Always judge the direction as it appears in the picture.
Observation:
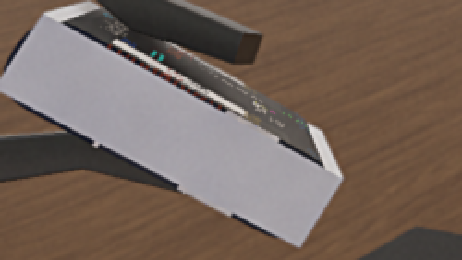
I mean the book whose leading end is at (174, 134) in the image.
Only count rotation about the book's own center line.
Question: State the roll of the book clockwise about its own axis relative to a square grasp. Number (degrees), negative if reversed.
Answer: 13
